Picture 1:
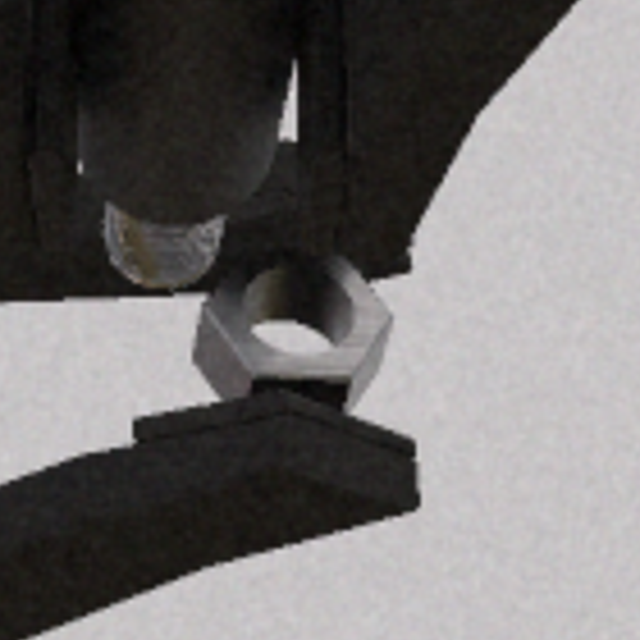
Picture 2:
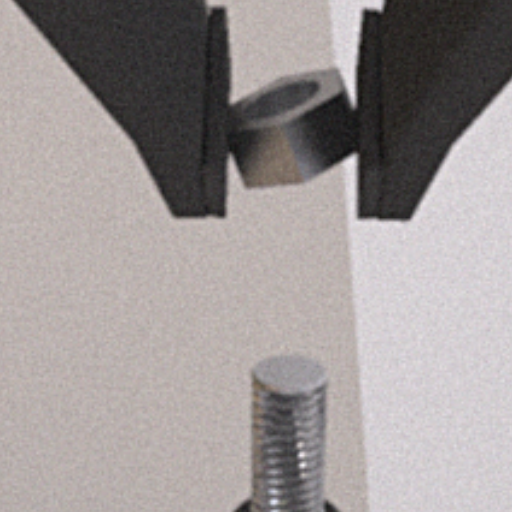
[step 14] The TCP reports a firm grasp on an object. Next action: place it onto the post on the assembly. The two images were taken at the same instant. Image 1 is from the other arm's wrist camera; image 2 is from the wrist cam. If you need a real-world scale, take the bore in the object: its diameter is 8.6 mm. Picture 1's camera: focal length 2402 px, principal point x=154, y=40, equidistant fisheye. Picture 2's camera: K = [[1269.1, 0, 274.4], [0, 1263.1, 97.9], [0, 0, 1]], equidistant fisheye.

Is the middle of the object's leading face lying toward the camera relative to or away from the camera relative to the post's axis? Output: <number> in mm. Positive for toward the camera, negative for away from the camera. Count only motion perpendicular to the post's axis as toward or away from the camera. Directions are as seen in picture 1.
-3

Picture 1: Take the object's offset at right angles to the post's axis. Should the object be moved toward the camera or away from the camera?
toward the camera

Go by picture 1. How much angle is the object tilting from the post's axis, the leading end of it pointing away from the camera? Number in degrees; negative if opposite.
22

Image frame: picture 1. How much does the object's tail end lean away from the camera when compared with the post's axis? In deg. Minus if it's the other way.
-22
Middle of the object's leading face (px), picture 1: x=298, y=309
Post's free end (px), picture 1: x=161, y=235
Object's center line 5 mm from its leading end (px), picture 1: x=289, y=350
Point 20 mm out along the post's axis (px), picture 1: x=150, y=324
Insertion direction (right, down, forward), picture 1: [0.04, -0.41, -0.91]
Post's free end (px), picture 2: x=289, y=370
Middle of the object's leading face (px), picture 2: x=304, y=156
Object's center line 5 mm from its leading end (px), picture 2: x=287, y=114
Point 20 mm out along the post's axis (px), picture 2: x=292, y=187
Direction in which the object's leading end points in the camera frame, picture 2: [0.36, 0.88, 0.31]
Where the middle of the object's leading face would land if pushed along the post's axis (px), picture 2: x=301, y=322
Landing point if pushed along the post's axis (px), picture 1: x=326, y=222

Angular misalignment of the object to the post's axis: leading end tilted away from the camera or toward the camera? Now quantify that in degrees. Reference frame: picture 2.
4° away
